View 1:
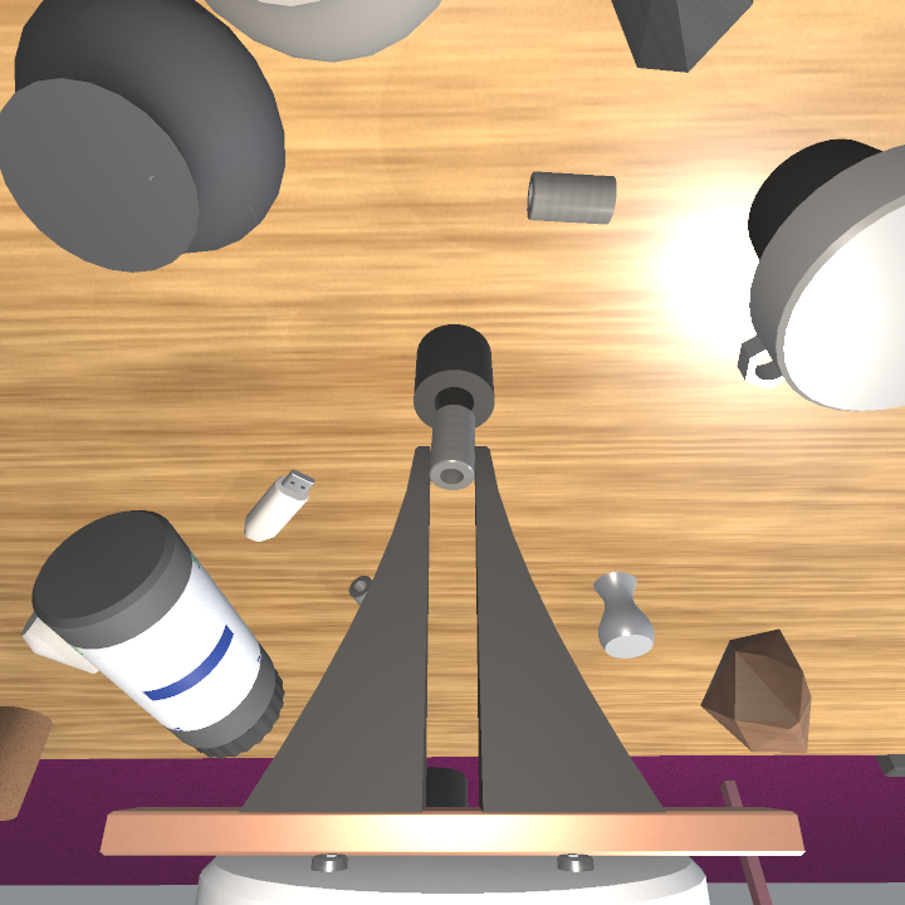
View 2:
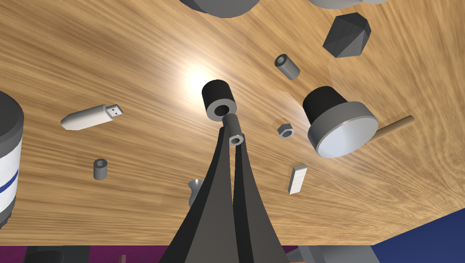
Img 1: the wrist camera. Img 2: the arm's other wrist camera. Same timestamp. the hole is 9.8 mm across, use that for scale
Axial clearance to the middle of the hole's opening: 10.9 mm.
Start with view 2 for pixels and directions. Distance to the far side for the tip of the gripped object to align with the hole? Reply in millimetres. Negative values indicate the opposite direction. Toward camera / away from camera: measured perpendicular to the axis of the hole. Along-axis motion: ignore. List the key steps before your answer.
View 2: leading end at (229, 119), hole at (221, 110)
View 1: leading end at (454, 420), hole at (454, 402)
Let g be the gap along the axis, d the offset away from view 2's camera, and s the offset to the right in view 2
s ≈ 3.1 mm
In view 2 it looks 6.2 mm out along the axis: 0.71 g + 0.7 d - 0.01 s = 6.2
In view 1 it looks 0.0 mm across the axis (right is positive): 0.82 d + 0.58 s = 0.0
Solving: g = 10.9 mm, d = -2.2 mm
Answer: 2.2
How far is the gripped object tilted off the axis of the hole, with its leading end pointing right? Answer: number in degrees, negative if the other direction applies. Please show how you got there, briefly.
Leading end at (229, 119)
10 mm back along its center line: (233, 131)
If it were straight, that would be at (233, 131)
The difference has a component of 0.9 px left
At about 1.73 px/mm, that's 0.9 / 1.73 = 0.5 mm
Its rear end leans asin(0.5 / 10) = 3° that way, so its leading end points right
Answer: 3
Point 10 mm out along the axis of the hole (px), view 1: (454, 430)
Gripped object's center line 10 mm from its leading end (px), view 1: (452, 452)
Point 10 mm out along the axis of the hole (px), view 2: (225, 121)
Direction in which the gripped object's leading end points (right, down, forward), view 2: [-0.19, -0.75, 0.63]
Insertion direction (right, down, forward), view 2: [-0.24, -0.74, 0.63]
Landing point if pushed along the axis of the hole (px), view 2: (225, 106)
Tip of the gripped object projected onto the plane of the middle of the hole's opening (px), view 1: (454, 390)
